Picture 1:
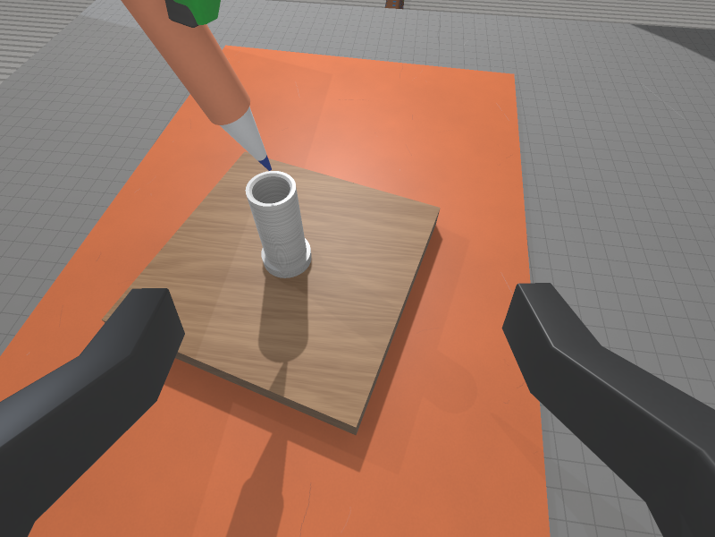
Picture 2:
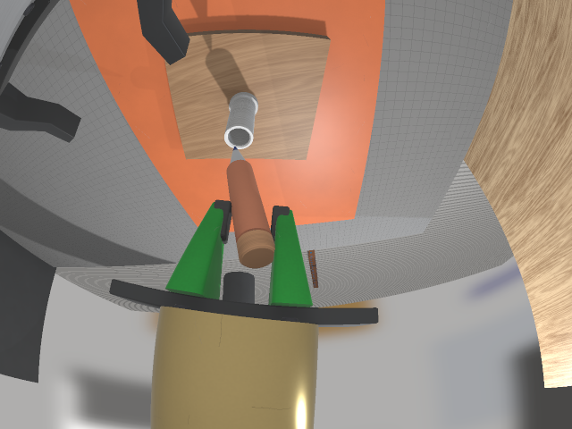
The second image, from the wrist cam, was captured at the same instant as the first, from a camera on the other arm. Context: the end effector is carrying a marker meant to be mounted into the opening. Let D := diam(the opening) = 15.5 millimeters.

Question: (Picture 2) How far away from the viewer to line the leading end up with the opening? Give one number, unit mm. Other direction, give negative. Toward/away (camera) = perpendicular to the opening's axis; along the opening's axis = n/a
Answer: 0
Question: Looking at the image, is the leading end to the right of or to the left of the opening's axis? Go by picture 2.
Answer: Left
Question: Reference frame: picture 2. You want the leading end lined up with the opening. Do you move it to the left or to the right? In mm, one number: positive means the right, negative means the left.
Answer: 2
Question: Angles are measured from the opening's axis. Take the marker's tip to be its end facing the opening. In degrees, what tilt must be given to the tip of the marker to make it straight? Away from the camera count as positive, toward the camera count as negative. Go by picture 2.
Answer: -14°
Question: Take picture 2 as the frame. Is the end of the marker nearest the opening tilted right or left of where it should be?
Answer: left
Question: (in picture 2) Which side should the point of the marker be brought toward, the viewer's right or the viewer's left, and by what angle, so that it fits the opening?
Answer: The viewer's right, 9°
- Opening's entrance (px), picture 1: (270, 187)
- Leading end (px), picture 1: (270, 169)
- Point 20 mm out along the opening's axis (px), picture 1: (261, 147)
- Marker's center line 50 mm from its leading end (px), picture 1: (190, 49)
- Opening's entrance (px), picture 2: (238, 138)
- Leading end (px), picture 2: (234, 147)
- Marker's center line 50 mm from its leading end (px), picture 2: (243, 193)
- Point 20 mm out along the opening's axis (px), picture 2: (235, 157)
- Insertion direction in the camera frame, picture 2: [-0.06, -0.82, 0.57]
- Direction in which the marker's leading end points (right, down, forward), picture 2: [-0.26, -0.67, 0.69]
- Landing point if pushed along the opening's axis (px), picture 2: (236, 138)
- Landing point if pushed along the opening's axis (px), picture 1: (274, 188)
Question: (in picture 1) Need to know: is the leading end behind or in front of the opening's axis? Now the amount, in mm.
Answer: In front, 1 mm
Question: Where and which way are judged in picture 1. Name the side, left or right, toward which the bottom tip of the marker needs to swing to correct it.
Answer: left
